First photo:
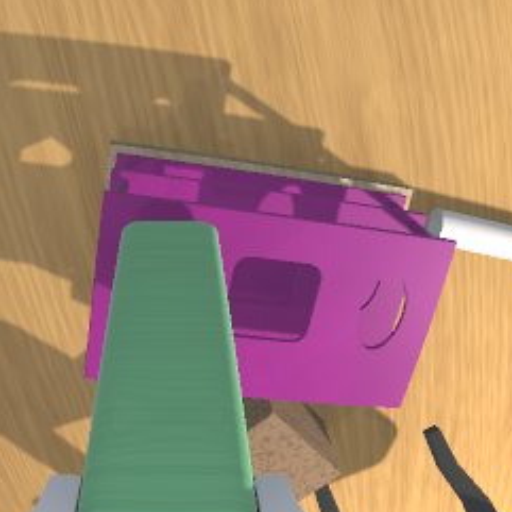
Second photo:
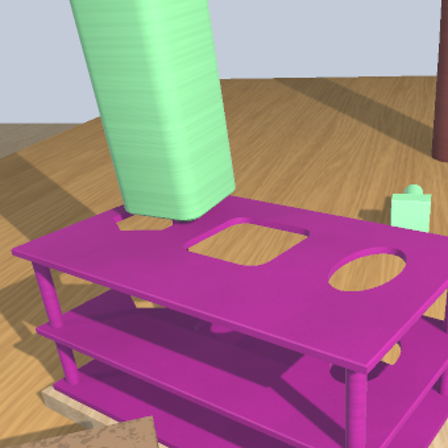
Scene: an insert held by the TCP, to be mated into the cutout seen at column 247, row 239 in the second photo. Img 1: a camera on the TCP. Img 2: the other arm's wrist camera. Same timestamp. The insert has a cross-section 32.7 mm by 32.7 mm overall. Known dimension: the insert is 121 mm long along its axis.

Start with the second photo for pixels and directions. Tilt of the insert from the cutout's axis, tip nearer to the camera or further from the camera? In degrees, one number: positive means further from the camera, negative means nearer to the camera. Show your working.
If it were straight, the insert would be seen about 72° from end-on
It's seen about 68° from end-on
Its tail end leans 72 - 68 = 4° nearer to the camera, so its tip points further from the camera
Final answer: 4
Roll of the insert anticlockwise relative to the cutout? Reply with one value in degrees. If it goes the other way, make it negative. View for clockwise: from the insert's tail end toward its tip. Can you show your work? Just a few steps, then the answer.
Across its tip, its midline runs from x=148, y=196 to x=216, y=204
Matched to the cutout, that would run from x=152, y=194 to x=213, y=207
So it's rolled about 8° anticlockwise
Final answer: 8
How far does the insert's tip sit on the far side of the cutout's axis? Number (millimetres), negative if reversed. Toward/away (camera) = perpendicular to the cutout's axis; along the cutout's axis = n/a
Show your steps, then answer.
The second photo: tip at x=181, y=200, cutout at x=247, y=239
The first photo: tip at x=169, y=263, cutout at x=272, y=301
Let g be the gap along the axis, d the offset away from the second photo's camera, and s the offset to the right in the second photo
s ≈ -20.8 mm
In the second photo it looks 16.1 mm out along the axis: 0.92 g + 0.38 d + 0.02 s = 16.1
In the first photo it looks -23.7 mm out along the axis: 0.48 g - 0.85 d - 0.22 s = -23.7
Solving: g = 3.4 mm, d = 35.2 mm
Final answer: 35.2
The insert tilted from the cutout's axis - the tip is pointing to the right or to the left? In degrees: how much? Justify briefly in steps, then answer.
Tip at x=181, y=200
50 mm back along its center line: x=151, y=55
If it were straight, that would be at x=160, y=53
The difference has a component of 8.5 px to the left
At about 3.12 px/mm, that's 8.5 / 3.12 = 2.7 mm
Its tail end leans asin(2.7 / 50) = 3° that way, so its tip points to the right
Final answer: right, 3°
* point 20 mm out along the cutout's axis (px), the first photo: x=280, y=328
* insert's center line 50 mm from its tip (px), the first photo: x=169, y=349
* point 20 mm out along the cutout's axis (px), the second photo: x=242, y=178
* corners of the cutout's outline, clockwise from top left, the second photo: x=175, y=247, x=239, y=215, x=317, y=231, x=257, y=269
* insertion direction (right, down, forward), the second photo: [0.05, 0.86, 0.50]
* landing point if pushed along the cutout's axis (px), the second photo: x=183, y=209
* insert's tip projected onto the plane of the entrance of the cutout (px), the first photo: x=169, y=259
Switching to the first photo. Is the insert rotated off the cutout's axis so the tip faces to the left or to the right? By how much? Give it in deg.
right, 1°
